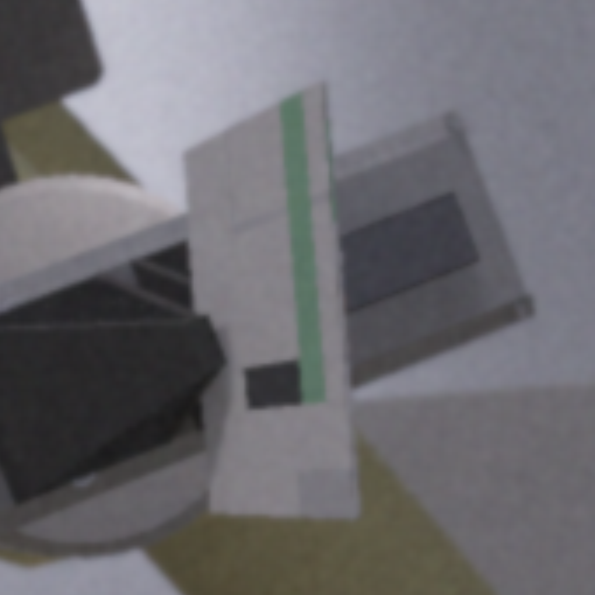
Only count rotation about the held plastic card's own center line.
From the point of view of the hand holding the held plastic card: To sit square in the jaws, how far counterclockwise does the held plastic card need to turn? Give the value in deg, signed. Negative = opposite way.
-18
